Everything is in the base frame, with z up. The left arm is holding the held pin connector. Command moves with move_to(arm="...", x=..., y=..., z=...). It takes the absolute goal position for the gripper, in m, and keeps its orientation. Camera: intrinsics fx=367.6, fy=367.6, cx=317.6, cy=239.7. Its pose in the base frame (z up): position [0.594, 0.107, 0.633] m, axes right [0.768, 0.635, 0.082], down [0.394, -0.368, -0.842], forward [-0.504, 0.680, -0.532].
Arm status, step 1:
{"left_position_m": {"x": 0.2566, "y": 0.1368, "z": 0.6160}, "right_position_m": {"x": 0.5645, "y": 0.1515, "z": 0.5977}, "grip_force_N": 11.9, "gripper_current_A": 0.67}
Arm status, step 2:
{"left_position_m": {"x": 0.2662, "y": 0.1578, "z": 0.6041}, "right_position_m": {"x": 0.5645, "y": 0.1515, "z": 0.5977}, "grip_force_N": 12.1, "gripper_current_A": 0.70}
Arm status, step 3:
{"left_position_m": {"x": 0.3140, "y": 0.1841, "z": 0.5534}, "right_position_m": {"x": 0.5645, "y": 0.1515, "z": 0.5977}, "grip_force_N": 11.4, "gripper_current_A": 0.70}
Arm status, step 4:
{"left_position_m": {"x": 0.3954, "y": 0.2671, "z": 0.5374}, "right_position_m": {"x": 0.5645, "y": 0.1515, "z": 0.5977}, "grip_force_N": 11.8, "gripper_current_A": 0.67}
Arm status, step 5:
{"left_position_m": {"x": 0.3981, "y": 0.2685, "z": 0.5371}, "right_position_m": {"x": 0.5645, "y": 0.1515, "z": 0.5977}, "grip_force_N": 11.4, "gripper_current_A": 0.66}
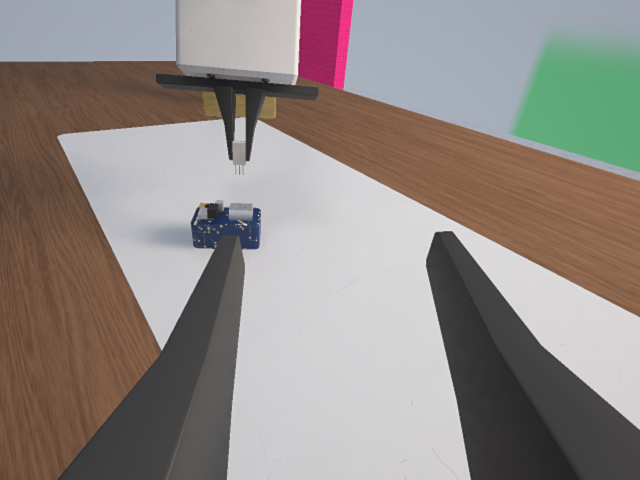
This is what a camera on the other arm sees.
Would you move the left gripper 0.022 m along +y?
move_to(arm="left", x=0.3981, y=0.2905, z=0.5371)
